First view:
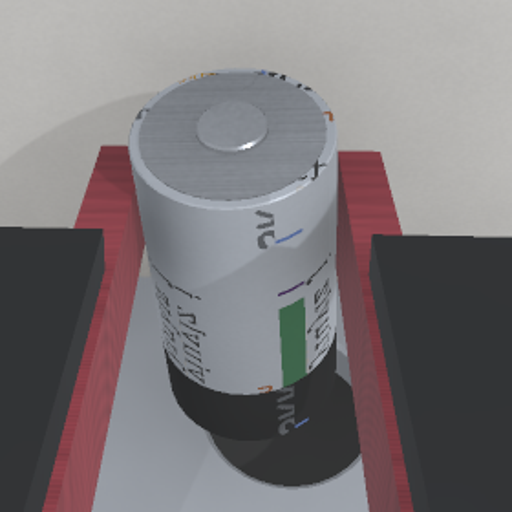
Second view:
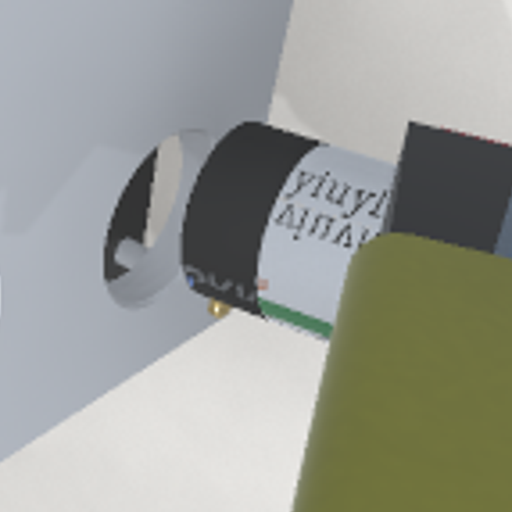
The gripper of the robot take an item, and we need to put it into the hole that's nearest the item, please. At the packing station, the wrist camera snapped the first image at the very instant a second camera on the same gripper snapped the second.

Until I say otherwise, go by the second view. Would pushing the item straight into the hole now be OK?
No. Tilt the item's tail end 5° down in the image, pivoting on its leading end. Move the item 0.6 cm down in the image and 0.3 cm away from the camera. Then guide it straight in.
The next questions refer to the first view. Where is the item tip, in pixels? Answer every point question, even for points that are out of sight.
(252, 368)
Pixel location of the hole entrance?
(289, 403)
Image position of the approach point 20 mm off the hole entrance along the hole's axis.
(295, 334)
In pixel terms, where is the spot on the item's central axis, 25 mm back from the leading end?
(243, 263)
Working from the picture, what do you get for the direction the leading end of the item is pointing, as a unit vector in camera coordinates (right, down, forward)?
[0.04, 0.74, 0.67]
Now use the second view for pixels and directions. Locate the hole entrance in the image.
(166, 220)
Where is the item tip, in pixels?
(228, 208)
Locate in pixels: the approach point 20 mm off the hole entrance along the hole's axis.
(276, 273)
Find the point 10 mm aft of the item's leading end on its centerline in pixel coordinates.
(289, 229)
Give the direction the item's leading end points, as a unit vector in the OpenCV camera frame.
[-0.93, -0.29, 0.22]
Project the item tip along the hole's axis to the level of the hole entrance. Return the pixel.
(173, 182)
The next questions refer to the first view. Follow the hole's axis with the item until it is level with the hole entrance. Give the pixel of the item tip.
(251, 401)
